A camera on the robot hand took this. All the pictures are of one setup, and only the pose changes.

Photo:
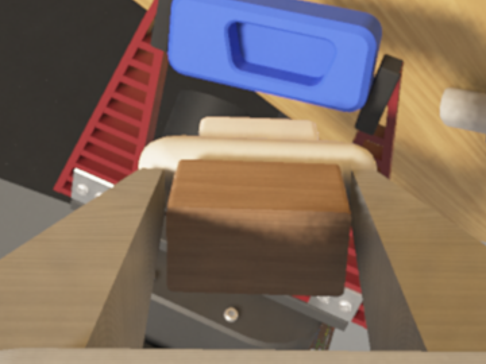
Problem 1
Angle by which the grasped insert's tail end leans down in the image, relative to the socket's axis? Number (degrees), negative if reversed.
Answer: 1
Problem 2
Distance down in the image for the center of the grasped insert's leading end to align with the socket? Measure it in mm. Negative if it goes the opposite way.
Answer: -10.9
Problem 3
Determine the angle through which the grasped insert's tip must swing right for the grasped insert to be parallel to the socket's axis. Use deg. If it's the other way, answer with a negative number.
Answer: 17
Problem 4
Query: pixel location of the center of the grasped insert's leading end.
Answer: [258, 137]
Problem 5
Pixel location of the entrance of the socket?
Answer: [277, 55]
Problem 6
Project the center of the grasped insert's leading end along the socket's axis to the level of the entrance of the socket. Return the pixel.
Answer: [289, 92]
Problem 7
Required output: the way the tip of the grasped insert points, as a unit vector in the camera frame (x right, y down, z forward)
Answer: [0.00, -0.33, 0.94]
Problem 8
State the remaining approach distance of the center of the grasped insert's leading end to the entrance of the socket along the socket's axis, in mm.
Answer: 31.1 mm

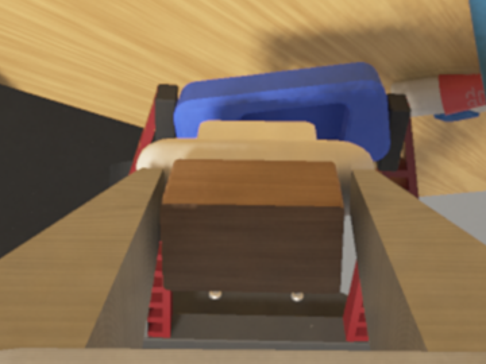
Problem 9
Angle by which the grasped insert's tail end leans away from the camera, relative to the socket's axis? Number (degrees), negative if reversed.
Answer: -2
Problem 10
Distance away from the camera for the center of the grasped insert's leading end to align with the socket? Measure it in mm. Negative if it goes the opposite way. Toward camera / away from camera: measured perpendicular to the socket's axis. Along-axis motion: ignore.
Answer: 10.6
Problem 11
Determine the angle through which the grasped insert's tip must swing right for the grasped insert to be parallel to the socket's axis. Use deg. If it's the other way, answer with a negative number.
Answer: -1
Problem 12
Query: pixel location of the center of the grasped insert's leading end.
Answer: [256, 141]
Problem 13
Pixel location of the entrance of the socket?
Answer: [295, 132]
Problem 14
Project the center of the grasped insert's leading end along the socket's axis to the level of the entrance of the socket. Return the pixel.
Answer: [257, 101]
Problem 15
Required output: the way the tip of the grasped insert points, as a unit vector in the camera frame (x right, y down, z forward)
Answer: [0.02, -0.30, 0.95]
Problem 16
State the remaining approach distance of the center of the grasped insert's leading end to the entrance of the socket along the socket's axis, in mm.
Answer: 24.1 mm

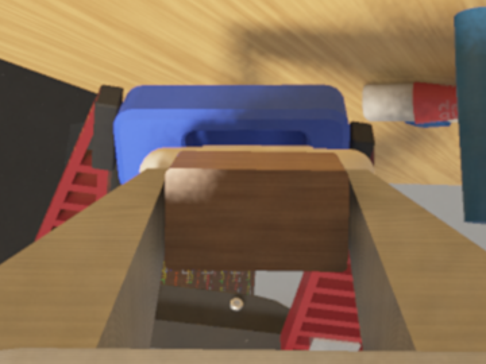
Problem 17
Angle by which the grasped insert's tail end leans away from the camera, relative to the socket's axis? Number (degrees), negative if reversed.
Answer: -21
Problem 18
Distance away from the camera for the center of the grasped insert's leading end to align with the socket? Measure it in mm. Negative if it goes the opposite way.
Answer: 1.7
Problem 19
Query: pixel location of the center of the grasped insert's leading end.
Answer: [257, 167]
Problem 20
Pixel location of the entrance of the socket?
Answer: [246, 156]
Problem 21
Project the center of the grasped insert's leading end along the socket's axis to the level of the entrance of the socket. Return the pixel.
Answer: [258, 152]
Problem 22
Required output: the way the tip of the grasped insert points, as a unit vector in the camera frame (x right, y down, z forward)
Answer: [0.00, -0.03, 1.00]
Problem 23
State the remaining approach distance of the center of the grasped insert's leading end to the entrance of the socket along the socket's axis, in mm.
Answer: 7.1 mm

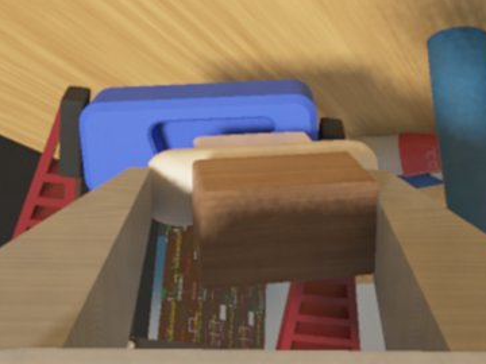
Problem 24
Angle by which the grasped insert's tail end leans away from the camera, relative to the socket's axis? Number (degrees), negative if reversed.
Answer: -5
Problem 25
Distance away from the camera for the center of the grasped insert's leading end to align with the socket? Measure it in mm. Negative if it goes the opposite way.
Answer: 1.6
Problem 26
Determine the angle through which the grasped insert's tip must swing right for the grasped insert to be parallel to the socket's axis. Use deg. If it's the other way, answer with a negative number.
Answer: 10
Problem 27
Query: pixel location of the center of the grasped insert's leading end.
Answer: [250, 154]
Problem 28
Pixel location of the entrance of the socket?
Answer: [213, 148]
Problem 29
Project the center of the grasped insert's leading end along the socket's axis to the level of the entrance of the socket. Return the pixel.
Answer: [250, 147]
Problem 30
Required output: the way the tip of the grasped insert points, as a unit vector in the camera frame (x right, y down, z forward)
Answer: [-0.18, -0.16, 0.97]
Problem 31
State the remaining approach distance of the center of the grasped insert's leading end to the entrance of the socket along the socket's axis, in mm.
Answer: 4.8 mm

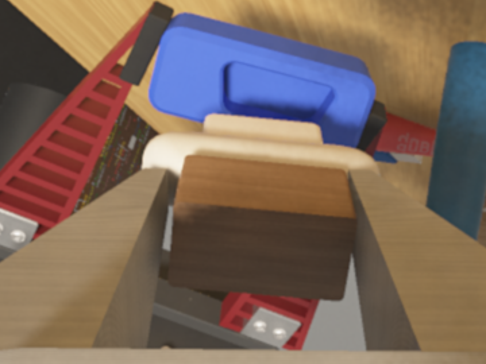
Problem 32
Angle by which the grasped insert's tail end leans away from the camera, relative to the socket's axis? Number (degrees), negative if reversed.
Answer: 0
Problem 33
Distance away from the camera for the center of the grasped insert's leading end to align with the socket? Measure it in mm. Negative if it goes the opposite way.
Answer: -1.2
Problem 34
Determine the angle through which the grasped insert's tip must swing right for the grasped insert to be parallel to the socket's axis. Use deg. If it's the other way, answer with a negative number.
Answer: 0
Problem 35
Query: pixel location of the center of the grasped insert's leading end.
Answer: [260, 138]
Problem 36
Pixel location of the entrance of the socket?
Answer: [274, 99]
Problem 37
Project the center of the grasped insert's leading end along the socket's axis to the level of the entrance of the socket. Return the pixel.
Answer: [261, 103]
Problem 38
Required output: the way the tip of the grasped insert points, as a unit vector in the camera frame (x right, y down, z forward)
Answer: [0.00, -0.33, 0.94]
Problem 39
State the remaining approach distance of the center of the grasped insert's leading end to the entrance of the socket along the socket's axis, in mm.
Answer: 20.8 mm

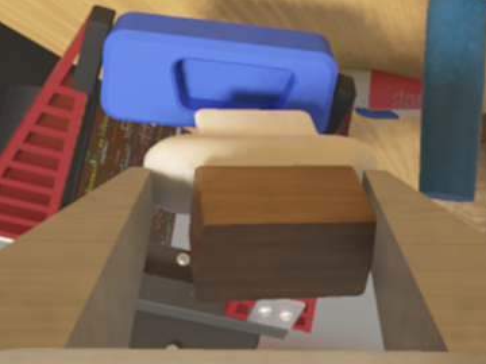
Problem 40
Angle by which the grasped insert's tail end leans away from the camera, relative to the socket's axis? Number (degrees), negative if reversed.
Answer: 4
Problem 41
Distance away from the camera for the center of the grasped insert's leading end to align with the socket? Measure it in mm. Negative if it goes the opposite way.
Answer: -3.5
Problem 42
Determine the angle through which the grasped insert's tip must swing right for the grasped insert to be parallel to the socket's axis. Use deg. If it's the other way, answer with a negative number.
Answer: 8
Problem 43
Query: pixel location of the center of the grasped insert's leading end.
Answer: [250, 128]
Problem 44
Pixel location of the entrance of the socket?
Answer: [232, 91]
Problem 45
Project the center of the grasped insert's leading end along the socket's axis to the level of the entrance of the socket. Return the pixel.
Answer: [249, 103]
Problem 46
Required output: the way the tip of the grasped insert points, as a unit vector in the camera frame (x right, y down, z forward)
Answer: [-0.16, -0.43, 0.89]
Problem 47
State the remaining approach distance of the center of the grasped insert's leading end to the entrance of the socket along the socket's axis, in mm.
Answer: 13.5 mm
